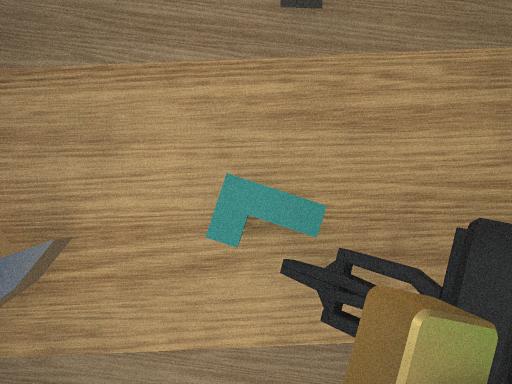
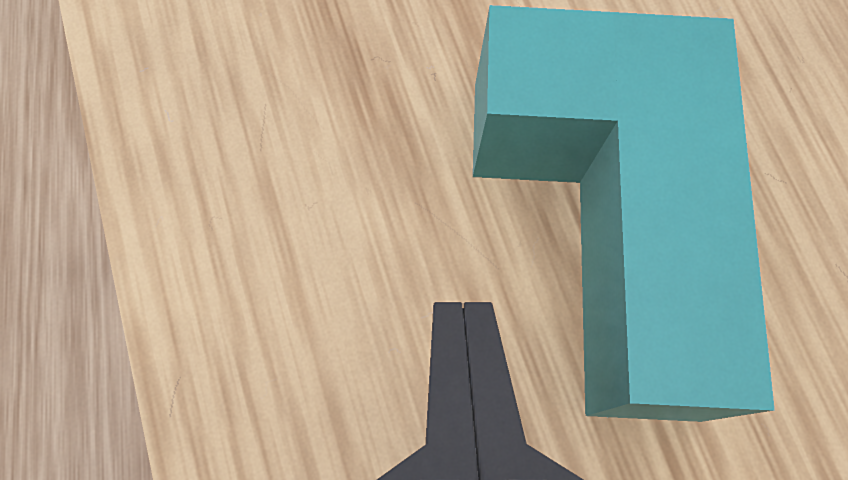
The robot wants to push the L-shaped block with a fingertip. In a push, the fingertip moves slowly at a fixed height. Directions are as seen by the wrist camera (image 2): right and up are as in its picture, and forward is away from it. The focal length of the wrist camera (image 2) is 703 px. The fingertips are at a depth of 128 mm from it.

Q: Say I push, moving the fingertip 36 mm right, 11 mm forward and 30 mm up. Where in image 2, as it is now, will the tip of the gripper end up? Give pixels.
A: (643, 175)

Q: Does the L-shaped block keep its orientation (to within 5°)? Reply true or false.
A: false

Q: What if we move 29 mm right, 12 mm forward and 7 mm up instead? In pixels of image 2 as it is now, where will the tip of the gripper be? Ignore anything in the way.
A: (602, 287)
